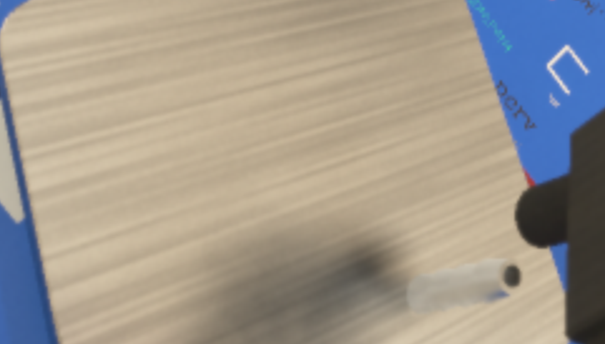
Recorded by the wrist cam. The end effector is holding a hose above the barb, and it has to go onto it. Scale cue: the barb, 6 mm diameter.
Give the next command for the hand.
Move the hose 0.70 cm down in the image and 0.56 cm closer to the camera. Then push it straight on.

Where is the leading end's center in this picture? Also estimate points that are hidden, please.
(539, 216)

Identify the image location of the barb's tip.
(512, 276)

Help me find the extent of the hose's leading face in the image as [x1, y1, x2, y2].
[513, 185, 565, 248]

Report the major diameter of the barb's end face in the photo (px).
36

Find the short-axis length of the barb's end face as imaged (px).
28

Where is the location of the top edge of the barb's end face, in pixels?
(509, 258)

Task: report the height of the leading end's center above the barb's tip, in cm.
0.11

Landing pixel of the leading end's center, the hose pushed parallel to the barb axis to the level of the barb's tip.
(535, 217)

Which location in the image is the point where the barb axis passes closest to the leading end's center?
(516, 275)

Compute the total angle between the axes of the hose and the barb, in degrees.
2

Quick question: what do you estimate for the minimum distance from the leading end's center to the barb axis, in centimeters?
0.90
